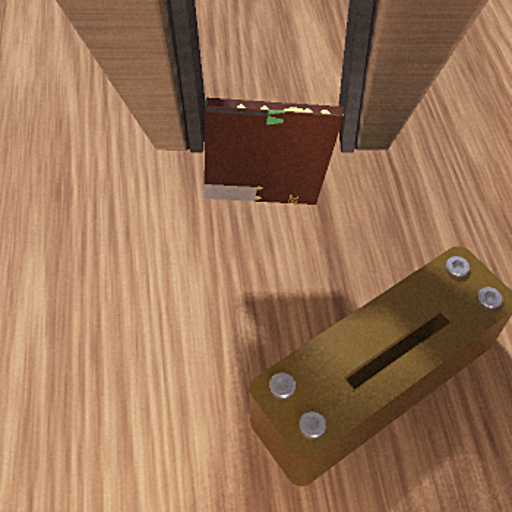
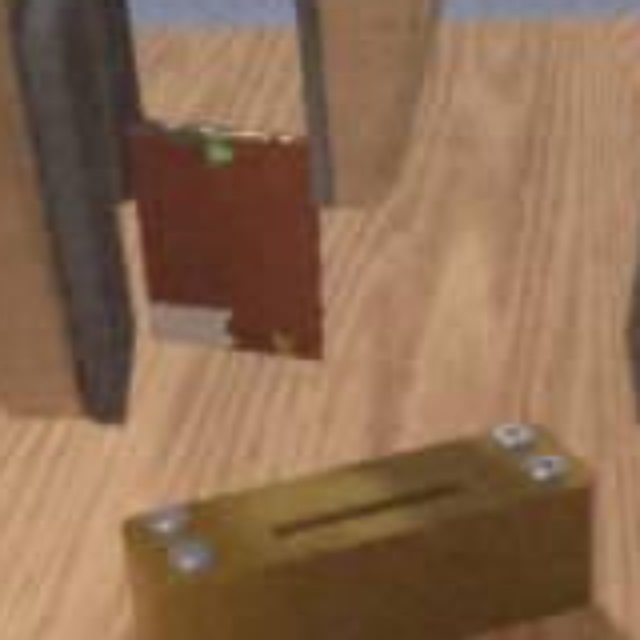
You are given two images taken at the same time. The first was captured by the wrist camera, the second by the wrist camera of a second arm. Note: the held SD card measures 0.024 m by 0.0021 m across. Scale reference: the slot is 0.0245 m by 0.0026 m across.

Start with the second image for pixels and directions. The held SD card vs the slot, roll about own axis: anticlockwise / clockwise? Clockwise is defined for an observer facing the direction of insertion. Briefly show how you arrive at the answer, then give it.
Across its lower end, its midline runs from (154,336) to (323,358)
Matched to the slot, that would run from (153,367) to (320,328)
So it's rolled about 36° clockwise
=> clockwise

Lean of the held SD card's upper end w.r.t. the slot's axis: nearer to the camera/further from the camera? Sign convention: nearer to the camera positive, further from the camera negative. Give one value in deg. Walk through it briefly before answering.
If it were straight, the held SD card would be seen about 66° from end-on
It's seen about 56° from end-on
Its upper end leans 66 - 56 = 10° nearer to the camera, so its lower end points further from the camera
=> 10

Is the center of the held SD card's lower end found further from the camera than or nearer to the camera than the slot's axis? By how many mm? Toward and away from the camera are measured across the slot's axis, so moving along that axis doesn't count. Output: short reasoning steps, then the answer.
The second image: lower end at (238,347), slot at (371,507)
The first image: lower end at (260,198), slot at (399,348)
Let g be the gap along the axis, d the offset away from the second image's camera, and s the offset to the right in the second image
s ≈ -15.0 mm
In the second image it looks 22.9 mm out along the axis: 0.87 g + 0.49 d + 0.02 s = 22.9
In the first image it looks -38.4 mm across the axis (right is positive): -0.68 d + 0.73 s = -38.4
Solving: g = 3.9 mm, d = 40.4 mm
=> 40.4 mm further

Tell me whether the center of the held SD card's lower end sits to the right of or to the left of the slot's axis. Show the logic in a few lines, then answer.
Lower end at (238,347), slot at (371,507)
Gap along the axis ≈ 3.8 mm
Pushed straight in, it lands at (240,373)
Its miss has a component of 117.1 px to the left
Scale that way ≈ 7.81 px/mm
Offset = 117.1 / 7.81 = 15.0 mm
=> left
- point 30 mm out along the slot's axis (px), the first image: (432,263)
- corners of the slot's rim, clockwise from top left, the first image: (346,378), (441,311), (450,320), (354,388)
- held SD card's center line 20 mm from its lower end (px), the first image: (269,145)
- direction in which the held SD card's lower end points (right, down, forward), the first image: [-0.10, 0.44, 0.89]
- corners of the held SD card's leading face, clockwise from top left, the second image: (157,332), (325,354), (321,362), (152,341)
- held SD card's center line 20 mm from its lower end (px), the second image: (227,216)
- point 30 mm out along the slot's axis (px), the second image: (355,267)
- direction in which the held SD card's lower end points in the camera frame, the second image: [0.01, 0.72, 0.69]
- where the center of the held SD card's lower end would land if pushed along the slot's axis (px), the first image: (260,208)
